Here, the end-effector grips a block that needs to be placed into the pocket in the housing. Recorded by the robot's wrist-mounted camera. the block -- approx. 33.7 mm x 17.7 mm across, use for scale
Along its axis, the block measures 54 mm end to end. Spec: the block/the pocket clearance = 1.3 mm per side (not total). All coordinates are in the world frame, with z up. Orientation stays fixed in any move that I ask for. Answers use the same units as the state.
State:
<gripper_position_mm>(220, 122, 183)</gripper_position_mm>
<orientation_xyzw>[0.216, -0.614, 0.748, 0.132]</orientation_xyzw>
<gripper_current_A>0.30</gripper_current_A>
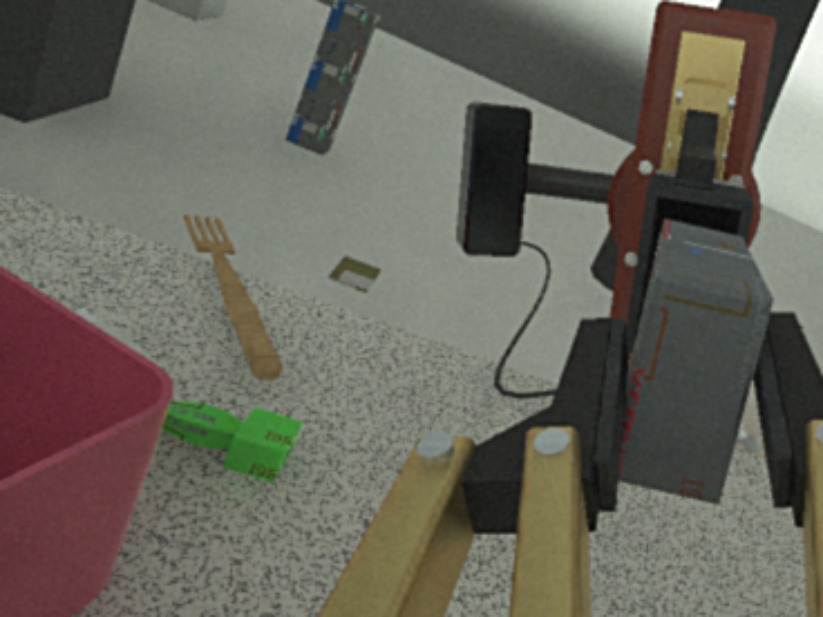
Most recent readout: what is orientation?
[0.216, -0.614, 0.748, 0.132]

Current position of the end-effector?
(220, 122, 183)
